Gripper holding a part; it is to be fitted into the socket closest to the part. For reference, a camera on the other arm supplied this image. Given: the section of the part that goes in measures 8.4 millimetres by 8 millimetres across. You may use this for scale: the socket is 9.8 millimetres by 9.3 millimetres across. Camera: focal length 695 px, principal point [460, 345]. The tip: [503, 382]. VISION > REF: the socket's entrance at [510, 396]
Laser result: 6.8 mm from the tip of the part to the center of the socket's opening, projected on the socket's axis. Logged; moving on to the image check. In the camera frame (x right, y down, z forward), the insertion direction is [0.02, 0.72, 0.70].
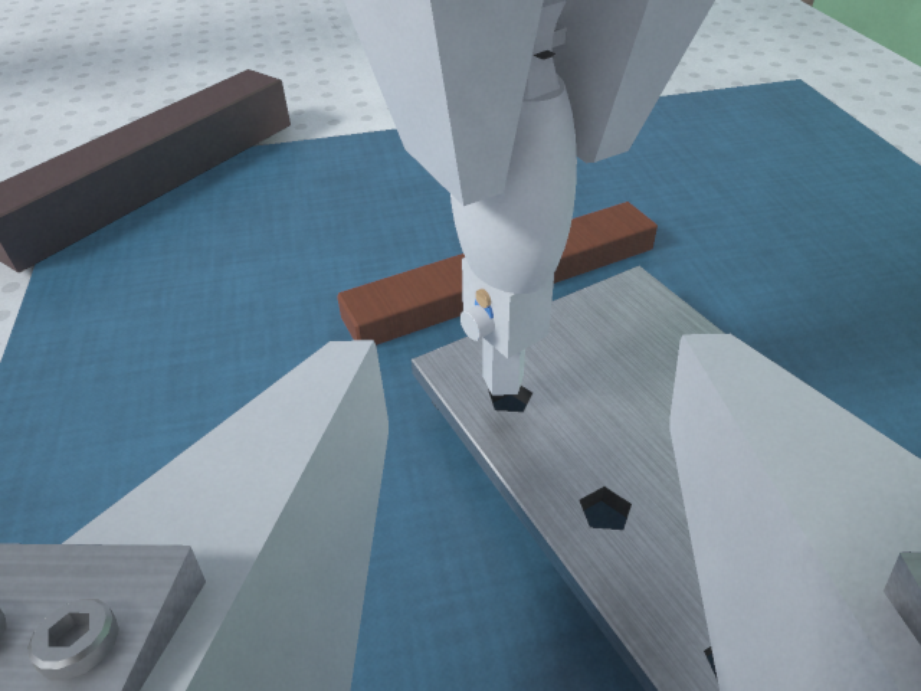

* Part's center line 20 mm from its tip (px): [506, 308]
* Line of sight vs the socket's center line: 42°
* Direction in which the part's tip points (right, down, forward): [0.02, 0.72, 0.70]
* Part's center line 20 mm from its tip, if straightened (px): [506, 308]
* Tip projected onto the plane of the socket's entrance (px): [502, 404]

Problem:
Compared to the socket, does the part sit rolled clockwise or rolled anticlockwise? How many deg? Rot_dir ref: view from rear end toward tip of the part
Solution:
7° anticlockwise

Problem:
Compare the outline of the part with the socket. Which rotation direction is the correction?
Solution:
Clockwise

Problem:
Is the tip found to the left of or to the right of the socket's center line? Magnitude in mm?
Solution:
1.5 mm left
